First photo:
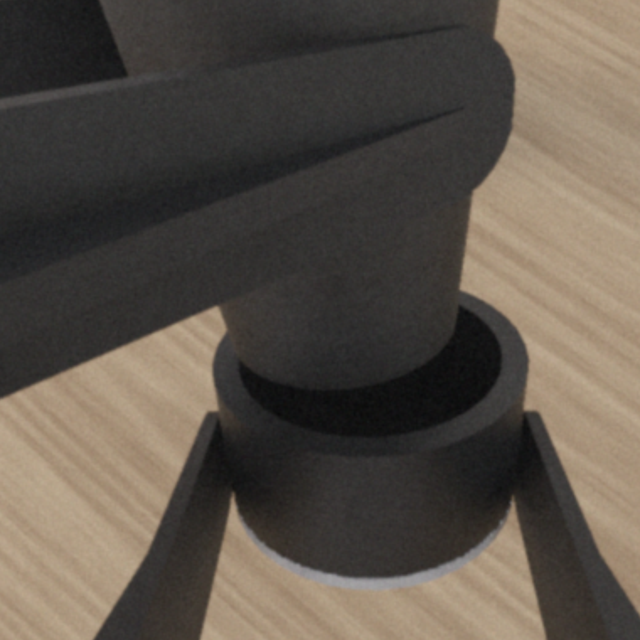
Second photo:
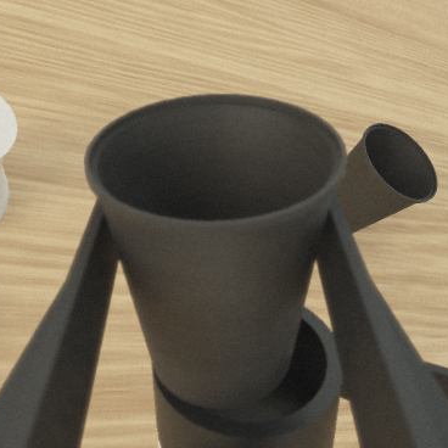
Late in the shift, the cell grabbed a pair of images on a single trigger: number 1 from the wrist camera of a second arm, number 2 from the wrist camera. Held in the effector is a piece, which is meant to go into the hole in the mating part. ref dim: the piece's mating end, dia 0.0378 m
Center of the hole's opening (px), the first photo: (369, 351)
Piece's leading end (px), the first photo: (343, 320)
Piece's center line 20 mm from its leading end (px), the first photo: (330, 210)
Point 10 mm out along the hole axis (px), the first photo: (368, 299)
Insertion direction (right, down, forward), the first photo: [0.03, 0.80, 0.60]
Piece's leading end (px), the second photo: (221, 346)
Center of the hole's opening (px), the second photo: (246, 352)
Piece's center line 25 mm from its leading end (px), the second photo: (218, 276)
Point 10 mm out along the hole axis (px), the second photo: (247, 325)
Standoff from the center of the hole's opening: 2.8 mm
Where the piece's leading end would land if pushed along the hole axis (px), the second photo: (221, 354)
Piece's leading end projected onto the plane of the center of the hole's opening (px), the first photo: (343, 334)
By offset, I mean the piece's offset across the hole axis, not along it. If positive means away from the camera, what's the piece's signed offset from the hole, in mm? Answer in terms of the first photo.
+5.5 mm
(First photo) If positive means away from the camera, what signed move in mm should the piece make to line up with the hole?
-5.5 mm
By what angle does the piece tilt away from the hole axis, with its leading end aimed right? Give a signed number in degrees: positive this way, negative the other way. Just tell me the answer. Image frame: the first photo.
+3
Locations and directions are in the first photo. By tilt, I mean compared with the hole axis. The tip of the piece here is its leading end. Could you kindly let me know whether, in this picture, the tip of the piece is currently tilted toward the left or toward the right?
The tip is tilted toward the right.
